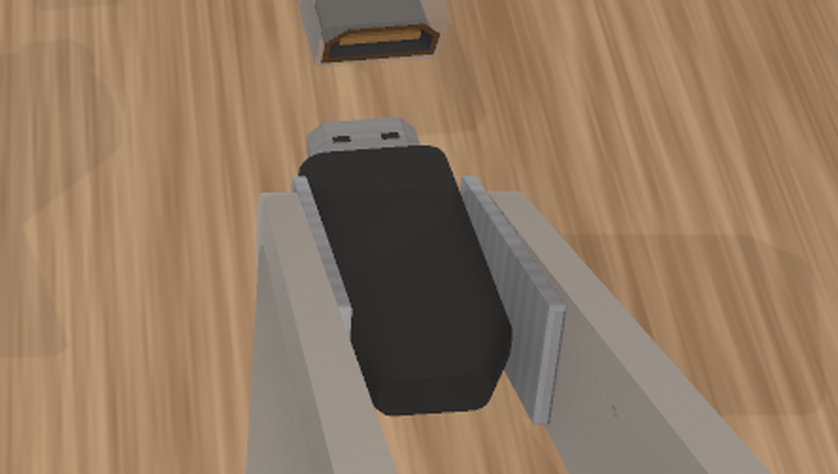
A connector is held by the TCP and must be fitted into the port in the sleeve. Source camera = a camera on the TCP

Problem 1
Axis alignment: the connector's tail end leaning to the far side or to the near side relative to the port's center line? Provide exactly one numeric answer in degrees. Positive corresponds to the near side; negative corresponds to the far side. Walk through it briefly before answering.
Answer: If it were straight, the connector would be seen about 56° from end-on
It's seen about 37° from end-on
Its tail end leans 56 - 37 = 19° to the near side, so its tip points to the far side
Final answer: 19
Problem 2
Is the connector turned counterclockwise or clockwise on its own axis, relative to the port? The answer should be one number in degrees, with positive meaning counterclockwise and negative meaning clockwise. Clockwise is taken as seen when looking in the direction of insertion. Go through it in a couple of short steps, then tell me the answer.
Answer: Across its tip, its midline runs from [306, 136] to [413, 128]
Matched to the port, that would run from [306, 133] to [413, 132]
So it's rolled about 5° counterclockwise
Final answer: 5
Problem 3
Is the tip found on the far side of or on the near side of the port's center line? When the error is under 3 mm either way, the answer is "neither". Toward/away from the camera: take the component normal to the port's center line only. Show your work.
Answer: Tip at [359, 132], port at [381, 42]
Gap along the axis ≈ 12.0 mm
Pushed straight in, it lands at [339, 62]
Its miss has a component of 6.2 px to the far side
Scale that way ≈ 4.5 px/mm
Offset = 6.2 / 4.5 = 1.4 mm
Final answer: neither
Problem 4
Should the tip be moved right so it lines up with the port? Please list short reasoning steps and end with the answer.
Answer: Tip at [359, 132], port at [381, 42]
Gap along the axis ≈ 12.0 mm
Pushed straight in, it lands at [339, 62]
Its miss has a component of 46.7 px left
Scale that way ≈ 7.45 px/mm
Offset = 46.7 / 7.45 = 6.3 mm
Final answer: yes
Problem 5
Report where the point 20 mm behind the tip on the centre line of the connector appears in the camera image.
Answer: [388, 231]
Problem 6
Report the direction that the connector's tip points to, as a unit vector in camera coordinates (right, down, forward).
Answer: [-0.03, -0.56, 0.83]
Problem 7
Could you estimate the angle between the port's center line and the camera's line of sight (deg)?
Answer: 52
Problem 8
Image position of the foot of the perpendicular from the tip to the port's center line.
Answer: [405, 112]
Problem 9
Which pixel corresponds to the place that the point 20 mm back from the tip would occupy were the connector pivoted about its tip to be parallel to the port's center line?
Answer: [399, 265]
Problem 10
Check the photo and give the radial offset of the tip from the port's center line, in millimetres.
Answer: 6.4
